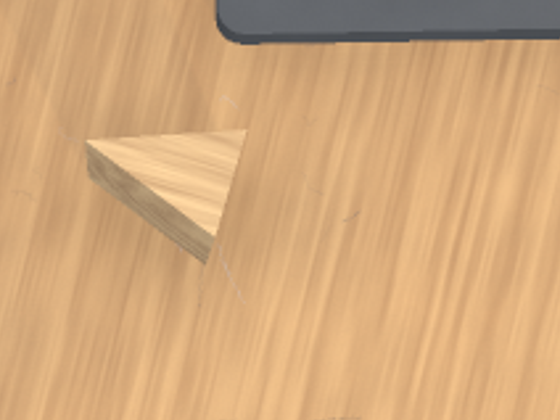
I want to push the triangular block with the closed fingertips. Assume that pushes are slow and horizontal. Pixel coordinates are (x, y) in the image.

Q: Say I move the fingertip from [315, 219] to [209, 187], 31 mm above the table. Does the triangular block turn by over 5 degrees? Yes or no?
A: No
